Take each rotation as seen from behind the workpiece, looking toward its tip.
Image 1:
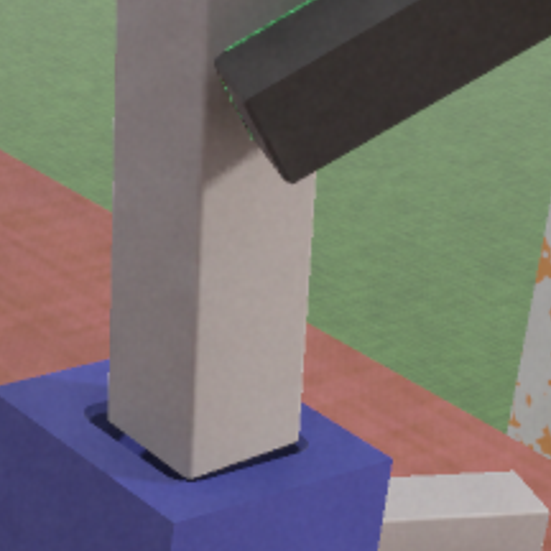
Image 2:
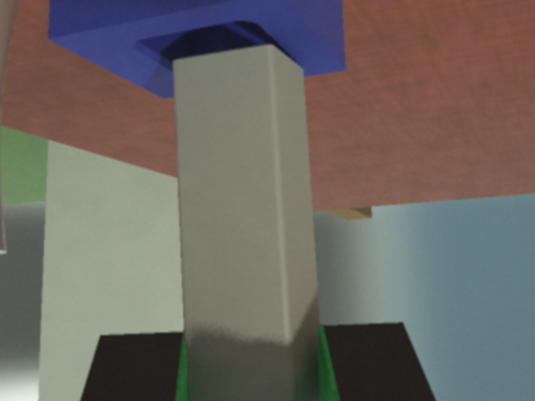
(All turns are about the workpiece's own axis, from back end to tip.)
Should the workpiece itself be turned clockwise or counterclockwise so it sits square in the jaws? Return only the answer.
clockwise
